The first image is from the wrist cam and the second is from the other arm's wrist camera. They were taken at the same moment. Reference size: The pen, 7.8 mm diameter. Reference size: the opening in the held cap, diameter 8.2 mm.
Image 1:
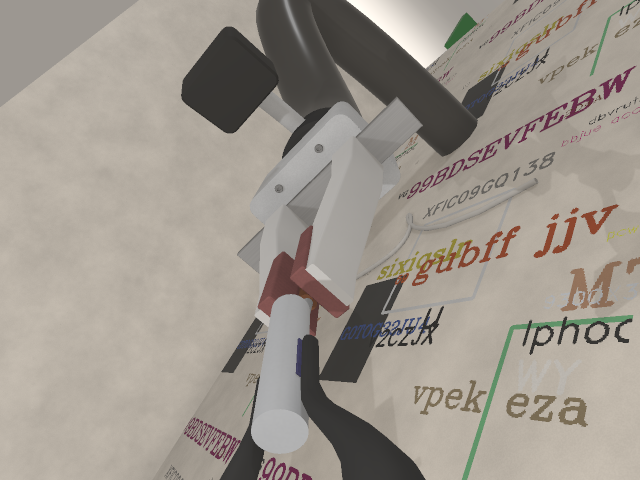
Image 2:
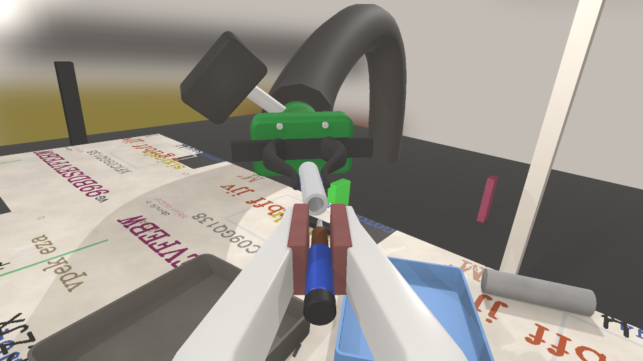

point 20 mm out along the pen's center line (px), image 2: (319,203)
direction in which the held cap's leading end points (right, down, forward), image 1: [-0.02, -0.36, 0.93]
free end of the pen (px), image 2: (319,221)
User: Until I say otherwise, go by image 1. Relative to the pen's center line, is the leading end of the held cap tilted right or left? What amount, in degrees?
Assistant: left, 4°
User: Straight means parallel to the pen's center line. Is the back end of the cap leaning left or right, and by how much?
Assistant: Right, 4°
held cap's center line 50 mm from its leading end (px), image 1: (279,431)
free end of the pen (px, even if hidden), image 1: (304,321)
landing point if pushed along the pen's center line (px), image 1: (292,304)
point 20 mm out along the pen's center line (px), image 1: (297,362)
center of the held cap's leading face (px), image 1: (290,310)
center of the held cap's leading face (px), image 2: (315,204)
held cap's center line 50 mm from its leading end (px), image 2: (308,170)
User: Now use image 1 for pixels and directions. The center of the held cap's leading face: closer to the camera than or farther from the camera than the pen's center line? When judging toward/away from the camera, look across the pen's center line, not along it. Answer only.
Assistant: closer
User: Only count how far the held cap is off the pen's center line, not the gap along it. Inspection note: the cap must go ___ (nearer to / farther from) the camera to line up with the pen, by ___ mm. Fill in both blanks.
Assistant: Farther from, 5.6 mm
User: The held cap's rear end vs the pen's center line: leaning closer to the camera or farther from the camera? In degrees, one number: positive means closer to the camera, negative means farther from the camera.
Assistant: 5
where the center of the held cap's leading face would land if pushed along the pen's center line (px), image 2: (315,207)
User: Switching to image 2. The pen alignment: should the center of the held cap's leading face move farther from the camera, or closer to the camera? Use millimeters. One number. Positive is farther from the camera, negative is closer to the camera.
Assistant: 7.2
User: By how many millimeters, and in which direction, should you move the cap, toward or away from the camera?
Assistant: 7.2 mm away from the camera
